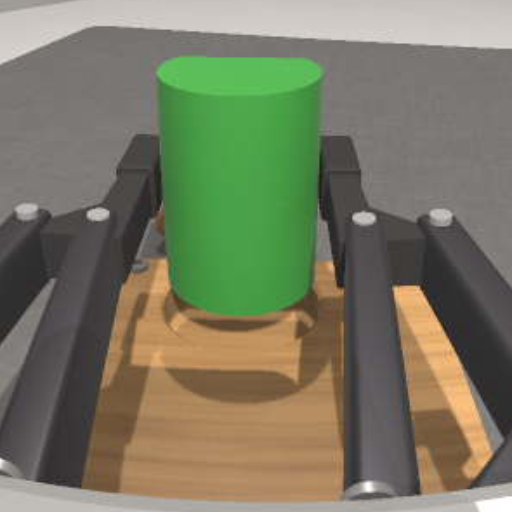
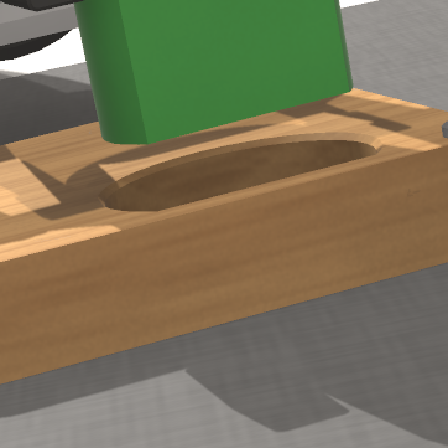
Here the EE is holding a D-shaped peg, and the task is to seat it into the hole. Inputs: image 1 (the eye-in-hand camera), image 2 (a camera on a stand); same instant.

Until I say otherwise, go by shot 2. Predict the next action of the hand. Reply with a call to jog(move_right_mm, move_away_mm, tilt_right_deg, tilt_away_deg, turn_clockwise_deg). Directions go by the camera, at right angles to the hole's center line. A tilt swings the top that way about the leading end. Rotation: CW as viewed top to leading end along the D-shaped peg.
jog(0.2, 0.3, 0, 0, 0)
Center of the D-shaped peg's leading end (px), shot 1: (241, 272)
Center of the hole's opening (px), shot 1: (241, 300)
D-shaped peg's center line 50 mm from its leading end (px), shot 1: (239, 94)
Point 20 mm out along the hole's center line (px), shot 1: (239, 239)
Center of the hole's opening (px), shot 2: (238, 170)
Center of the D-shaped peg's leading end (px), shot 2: (226, 110)
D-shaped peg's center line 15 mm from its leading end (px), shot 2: (207, 11)
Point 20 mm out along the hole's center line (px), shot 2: (214, 40)
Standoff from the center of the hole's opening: 9 mm
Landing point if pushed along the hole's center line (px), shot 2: (237, 170)
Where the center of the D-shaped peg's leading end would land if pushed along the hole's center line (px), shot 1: (242, 300)
